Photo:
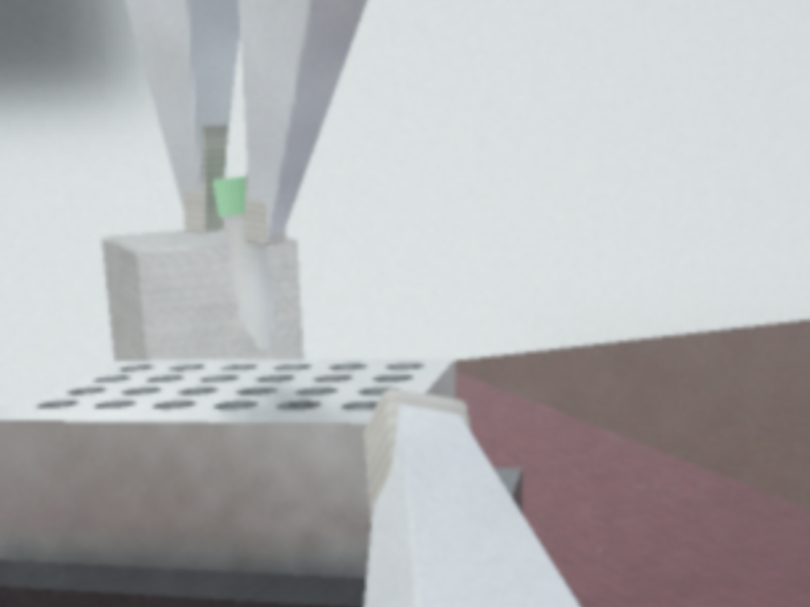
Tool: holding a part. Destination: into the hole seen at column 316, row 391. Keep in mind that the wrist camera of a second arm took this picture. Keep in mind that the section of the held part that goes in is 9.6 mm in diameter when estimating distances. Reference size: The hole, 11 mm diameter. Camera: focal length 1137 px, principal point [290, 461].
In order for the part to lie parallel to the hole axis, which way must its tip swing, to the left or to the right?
Left

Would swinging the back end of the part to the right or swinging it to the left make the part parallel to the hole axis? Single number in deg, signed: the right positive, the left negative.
5.3

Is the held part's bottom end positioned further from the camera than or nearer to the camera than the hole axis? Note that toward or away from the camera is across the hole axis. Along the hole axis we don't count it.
Further

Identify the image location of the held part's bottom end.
[263, 348]

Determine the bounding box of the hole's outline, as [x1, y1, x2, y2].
[294, 386, 338, 395]

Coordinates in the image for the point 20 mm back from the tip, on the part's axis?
[251, 272]

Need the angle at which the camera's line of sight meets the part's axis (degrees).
79.9

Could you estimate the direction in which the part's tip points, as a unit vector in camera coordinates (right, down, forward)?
[0.15, 0.95, 0.27]

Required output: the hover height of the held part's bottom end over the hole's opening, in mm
8.4

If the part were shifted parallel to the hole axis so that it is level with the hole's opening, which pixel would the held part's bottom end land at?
[266, 380]

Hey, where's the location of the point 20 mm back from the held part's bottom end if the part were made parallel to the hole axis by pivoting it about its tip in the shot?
[258, 271]

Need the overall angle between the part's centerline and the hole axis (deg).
5.3
